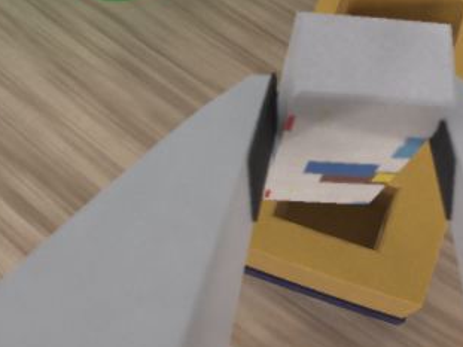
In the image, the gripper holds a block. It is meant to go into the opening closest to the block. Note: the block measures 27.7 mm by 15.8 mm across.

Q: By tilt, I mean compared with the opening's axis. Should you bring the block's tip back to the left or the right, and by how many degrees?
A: The right, 7°
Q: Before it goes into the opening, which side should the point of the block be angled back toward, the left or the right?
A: It should be angled back toward the right.
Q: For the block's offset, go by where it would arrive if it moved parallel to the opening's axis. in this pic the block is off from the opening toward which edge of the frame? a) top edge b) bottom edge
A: a
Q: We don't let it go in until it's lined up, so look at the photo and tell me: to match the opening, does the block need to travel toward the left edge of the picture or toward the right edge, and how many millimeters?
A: Toward the right edge, 6.0 mm
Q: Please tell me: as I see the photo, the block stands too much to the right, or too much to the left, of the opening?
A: Too much to the left
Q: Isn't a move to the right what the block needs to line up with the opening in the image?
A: Yes
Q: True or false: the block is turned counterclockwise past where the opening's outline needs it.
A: True
